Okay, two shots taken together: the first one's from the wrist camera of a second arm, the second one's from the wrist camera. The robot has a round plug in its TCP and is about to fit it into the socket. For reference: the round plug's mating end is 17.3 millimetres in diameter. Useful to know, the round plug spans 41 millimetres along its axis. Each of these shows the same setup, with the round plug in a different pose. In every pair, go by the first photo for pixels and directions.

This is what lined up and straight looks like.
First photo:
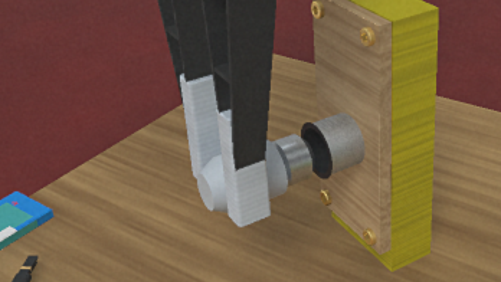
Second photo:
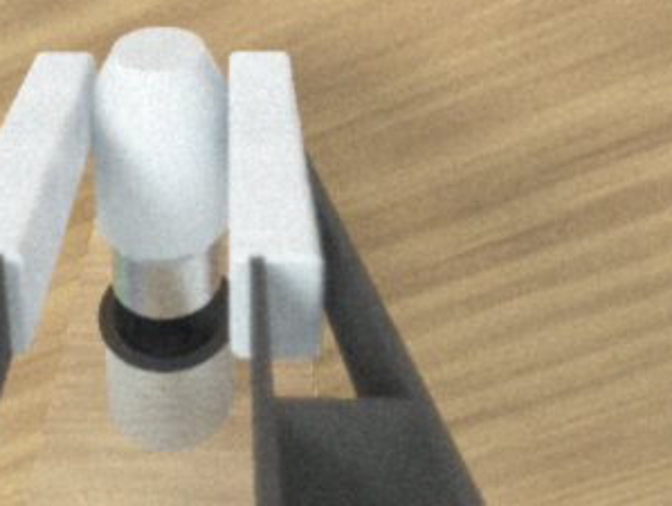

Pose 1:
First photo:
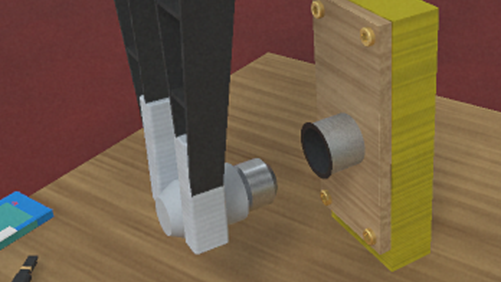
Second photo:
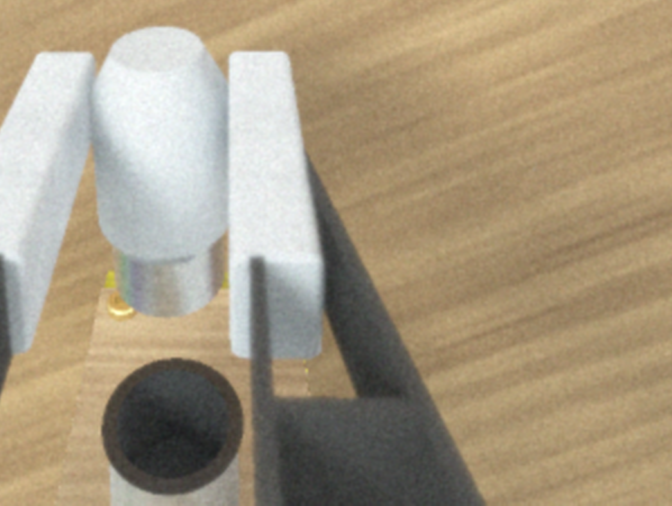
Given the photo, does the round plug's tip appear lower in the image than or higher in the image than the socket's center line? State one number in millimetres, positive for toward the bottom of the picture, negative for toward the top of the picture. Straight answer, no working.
3.5

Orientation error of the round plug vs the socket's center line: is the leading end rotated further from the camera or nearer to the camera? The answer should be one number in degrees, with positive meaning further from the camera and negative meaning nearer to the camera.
2

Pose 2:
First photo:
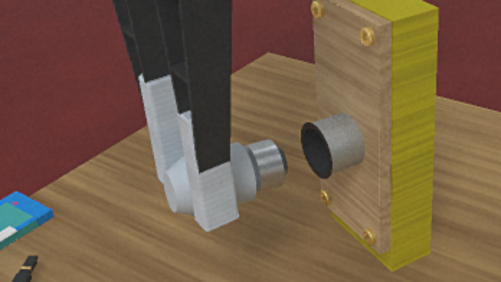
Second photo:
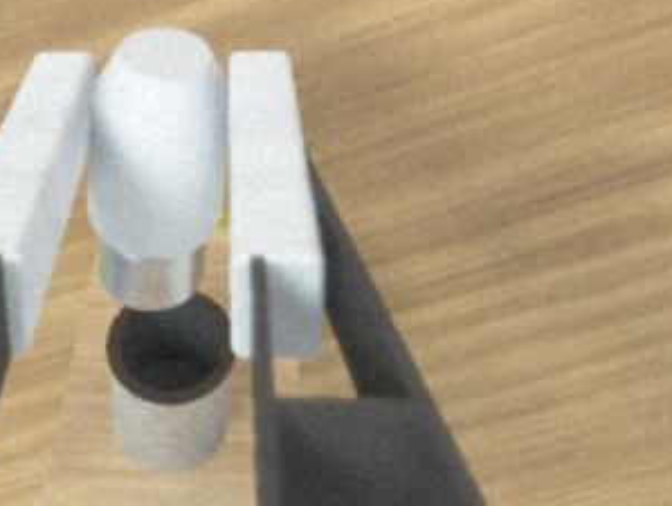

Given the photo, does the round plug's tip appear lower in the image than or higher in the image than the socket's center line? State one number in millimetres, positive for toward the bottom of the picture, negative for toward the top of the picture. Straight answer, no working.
-1.0

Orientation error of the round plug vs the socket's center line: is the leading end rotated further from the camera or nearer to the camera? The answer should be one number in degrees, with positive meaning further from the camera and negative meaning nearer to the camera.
-1

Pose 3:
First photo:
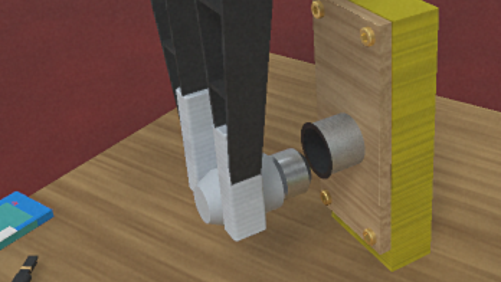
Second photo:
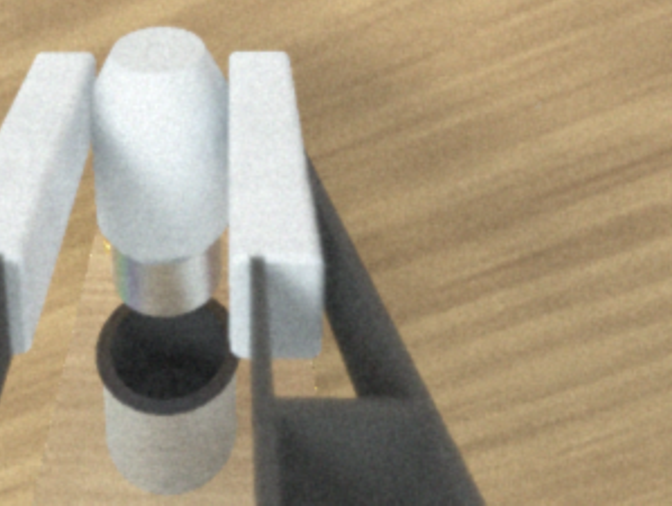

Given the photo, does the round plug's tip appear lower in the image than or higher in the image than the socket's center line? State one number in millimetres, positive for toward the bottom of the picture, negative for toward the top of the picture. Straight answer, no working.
4.4

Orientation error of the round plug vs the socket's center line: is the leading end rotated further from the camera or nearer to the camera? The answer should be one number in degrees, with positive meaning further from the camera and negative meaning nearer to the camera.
1

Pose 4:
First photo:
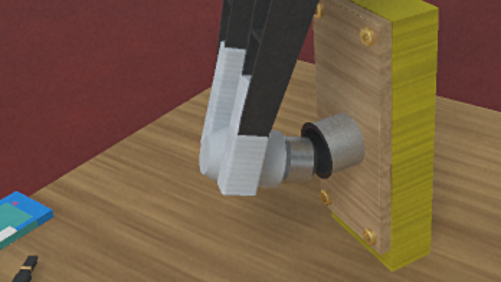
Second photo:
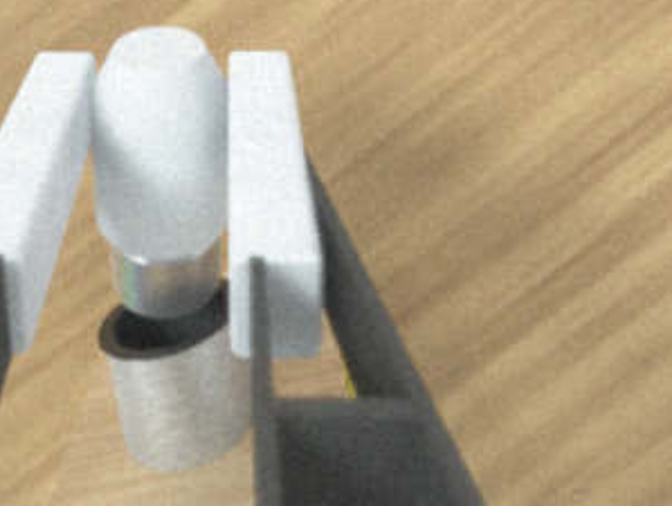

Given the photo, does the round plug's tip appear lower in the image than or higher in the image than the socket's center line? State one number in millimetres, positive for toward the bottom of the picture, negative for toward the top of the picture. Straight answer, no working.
3.0

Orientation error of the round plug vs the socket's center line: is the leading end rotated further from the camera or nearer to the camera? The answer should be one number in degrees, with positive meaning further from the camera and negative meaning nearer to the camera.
0

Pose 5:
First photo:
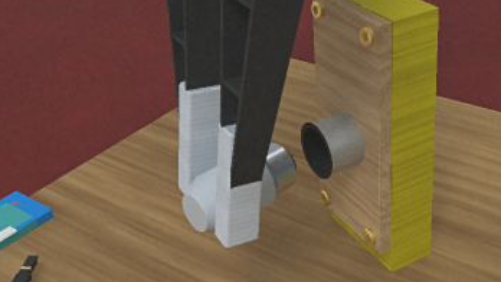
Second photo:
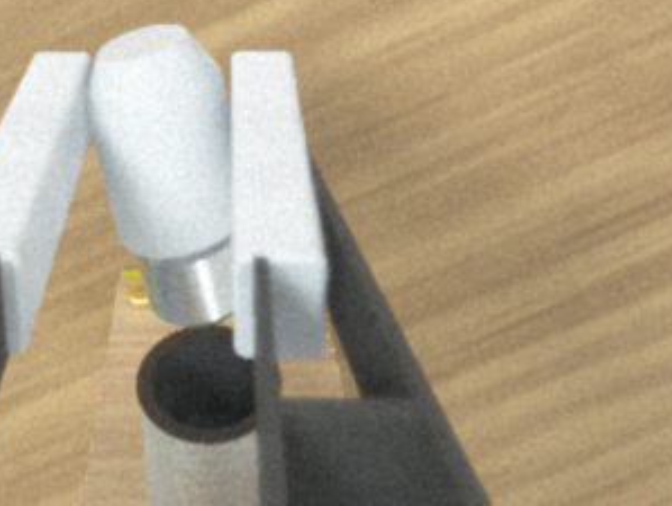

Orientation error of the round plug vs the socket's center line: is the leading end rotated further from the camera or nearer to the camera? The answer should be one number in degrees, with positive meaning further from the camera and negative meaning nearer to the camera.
10
